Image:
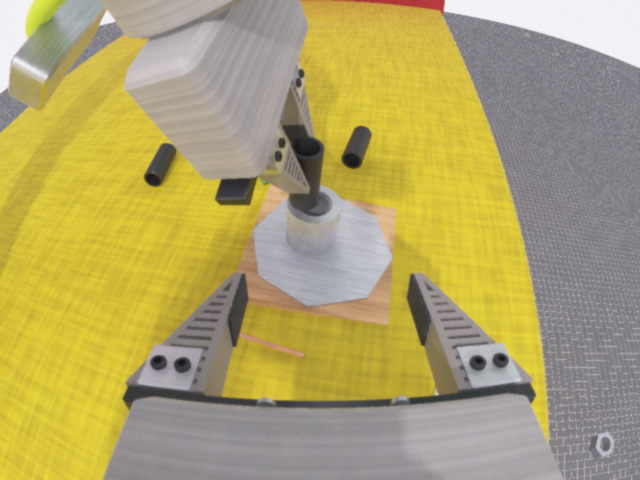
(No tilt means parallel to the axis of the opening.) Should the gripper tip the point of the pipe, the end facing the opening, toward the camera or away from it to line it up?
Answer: Toward the camera
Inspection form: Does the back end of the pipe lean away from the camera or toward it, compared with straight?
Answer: The back end leans 6.2° toward the camera.
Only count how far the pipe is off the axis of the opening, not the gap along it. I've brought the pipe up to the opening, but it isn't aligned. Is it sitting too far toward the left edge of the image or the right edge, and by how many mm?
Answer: The left edge, 7.7 mm
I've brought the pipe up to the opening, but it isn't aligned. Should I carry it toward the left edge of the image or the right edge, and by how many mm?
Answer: The right edge, 7.7 mm
